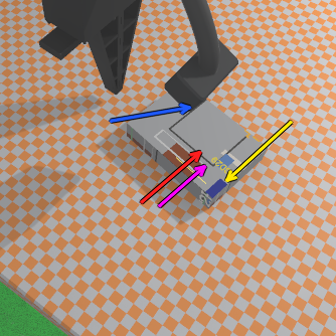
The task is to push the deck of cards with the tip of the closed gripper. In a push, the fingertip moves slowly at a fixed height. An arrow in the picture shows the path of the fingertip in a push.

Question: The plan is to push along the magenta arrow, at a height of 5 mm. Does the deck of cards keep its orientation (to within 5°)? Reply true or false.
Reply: false
